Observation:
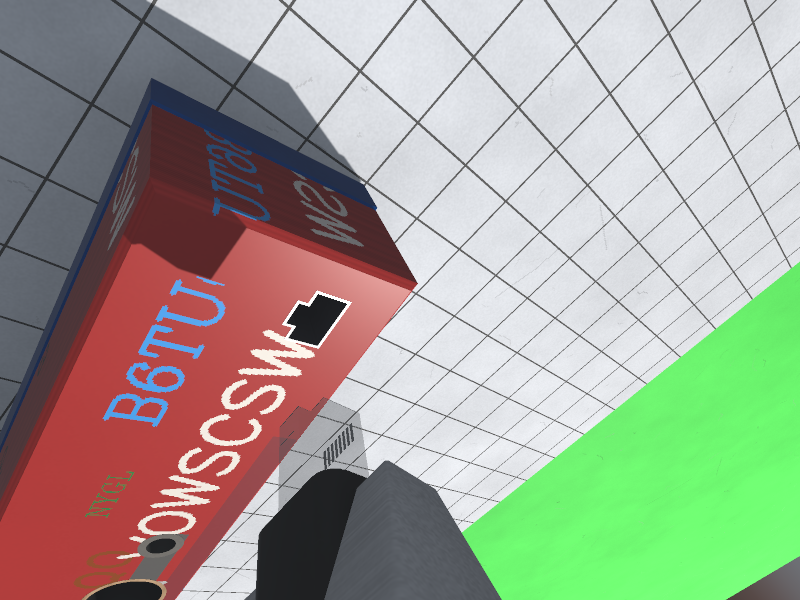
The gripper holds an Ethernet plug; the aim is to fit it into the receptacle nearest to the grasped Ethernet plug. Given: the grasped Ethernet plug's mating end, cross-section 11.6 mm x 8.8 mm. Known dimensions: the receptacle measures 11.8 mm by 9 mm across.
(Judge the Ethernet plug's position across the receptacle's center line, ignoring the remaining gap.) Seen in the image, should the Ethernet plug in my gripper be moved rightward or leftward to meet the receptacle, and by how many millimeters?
Rightward, 4.9 mm
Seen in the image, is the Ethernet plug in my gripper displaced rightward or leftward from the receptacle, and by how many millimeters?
Leftward, 4.9 mm
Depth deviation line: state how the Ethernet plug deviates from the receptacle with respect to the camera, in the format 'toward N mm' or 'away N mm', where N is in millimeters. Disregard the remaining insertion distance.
toward 3.8 mm
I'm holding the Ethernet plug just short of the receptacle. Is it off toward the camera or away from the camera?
It's off toward the camera.
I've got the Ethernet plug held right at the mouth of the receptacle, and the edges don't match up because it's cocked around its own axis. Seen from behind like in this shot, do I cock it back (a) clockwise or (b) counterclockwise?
b
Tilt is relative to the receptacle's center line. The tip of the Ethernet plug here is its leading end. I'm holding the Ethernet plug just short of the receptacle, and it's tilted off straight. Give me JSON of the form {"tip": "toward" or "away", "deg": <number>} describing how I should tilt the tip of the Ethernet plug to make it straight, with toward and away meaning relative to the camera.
{"tip": "toward", "deg": 8}
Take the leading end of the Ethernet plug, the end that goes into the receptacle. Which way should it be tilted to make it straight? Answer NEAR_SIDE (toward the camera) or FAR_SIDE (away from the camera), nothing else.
NEAR_SIDE
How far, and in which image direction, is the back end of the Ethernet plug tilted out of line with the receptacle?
8° to the left
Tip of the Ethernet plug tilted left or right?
Right
